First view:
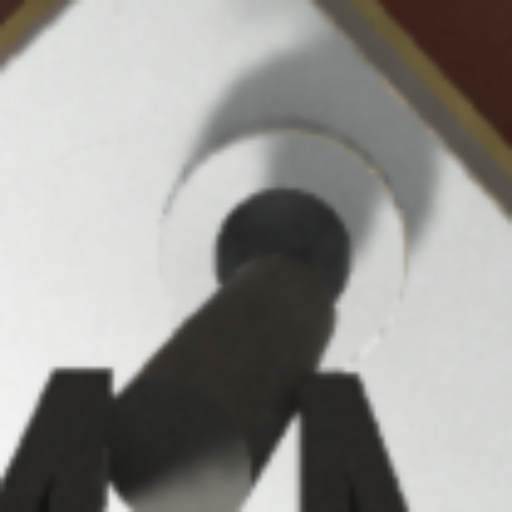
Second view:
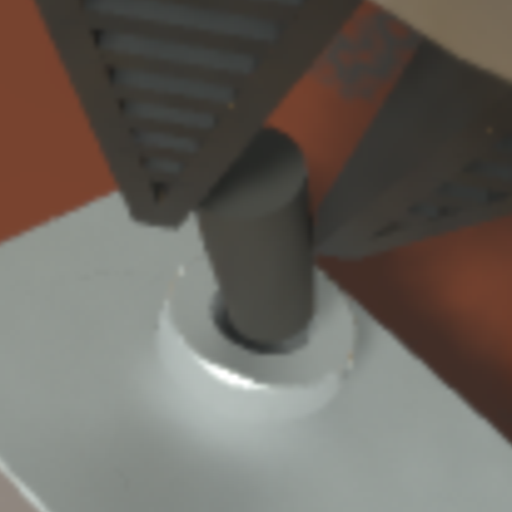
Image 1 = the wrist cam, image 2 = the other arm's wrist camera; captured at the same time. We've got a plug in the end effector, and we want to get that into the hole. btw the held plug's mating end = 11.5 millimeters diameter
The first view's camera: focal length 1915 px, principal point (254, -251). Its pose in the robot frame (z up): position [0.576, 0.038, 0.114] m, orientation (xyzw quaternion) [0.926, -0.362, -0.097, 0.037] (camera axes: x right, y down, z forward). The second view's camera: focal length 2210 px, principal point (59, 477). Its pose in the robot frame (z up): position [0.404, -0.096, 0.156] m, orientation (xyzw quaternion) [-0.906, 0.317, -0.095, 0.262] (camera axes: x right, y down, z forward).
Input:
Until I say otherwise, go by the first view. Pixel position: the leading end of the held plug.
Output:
(282, 308)
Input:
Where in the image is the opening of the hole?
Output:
(282, 257)
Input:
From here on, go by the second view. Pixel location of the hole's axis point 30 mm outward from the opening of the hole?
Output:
(331, 115)
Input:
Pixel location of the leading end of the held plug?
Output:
(272, 306)
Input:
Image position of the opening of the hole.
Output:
(262, 315)
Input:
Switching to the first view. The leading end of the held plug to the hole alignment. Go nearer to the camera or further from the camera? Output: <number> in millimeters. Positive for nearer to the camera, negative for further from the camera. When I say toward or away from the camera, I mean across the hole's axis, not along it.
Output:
3
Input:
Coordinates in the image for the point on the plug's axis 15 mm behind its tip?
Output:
(219, 395)
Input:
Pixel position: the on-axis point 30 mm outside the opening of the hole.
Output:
(286, 371)
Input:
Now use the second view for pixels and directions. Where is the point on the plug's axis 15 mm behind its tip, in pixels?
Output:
(256, 225)
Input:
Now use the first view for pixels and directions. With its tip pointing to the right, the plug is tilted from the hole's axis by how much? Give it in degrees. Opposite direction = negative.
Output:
20
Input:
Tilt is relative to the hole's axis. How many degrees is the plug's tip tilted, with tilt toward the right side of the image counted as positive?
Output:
20°
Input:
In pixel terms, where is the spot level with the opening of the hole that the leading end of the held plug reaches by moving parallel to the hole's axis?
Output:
(282, 292)
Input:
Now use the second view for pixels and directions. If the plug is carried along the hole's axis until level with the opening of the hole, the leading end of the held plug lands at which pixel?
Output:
(262, 334)
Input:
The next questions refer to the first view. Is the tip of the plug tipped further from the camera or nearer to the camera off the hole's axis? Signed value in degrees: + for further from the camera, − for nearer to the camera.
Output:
-10
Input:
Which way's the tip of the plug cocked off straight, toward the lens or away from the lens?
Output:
Toward
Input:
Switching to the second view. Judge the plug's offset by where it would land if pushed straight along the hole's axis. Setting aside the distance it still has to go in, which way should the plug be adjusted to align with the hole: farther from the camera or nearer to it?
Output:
Farther
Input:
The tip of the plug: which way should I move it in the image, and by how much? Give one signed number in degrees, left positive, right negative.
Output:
17°
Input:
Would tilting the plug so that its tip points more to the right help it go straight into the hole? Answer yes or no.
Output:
no
